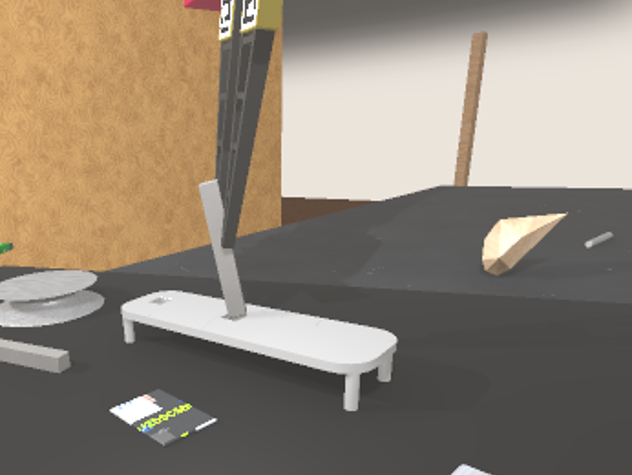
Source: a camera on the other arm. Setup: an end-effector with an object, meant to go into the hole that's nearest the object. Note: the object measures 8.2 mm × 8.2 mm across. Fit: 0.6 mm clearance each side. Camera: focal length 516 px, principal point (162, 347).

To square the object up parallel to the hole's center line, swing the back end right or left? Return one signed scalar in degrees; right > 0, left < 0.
10
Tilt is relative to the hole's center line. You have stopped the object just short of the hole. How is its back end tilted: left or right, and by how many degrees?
Left, 10°
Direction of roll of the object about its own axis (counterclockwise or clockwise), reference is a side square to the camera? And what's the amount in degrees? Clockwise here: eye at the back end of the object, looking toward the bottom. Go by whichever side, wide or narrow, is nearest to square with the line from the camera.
Can't tell exactly from this view: probably between 28° clockwise and 20° counterclockwise. A closer look or another angle would help.
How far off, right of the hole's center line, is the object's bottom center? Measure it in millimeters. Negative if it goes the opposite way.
1.7
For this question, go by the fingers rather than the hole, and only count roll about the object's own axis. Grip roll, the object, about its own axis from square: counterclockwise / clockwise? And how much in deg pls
Unclear from this view: somewhere between 45° clockwise and 3° counterclockwise. I'd look again from closer, or from another side.
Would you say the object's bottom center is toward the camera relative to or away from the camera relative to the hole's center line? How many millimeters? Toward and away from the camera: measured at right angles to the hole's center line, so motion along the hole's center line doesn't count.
Can't tell exactly from this view: somewhere between 5.0 mm toward and 6.0 mm away. I'd look again from closer, or from another side.
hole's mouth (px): (234, 316)
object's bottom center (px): (237, 314)
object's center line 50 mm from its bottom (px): (214, 207)
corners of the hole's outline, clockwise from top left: (220, 317), (232, 311), (248, 315), (236, 320)
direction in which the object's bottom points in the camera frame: [0.26, 0.91, 0.32]
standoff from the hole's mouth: 0.9 mm
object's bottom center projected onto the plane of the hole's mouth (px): (237, 315)
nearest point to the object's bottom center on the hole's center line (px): (234, 314)
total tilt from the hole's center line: 10°
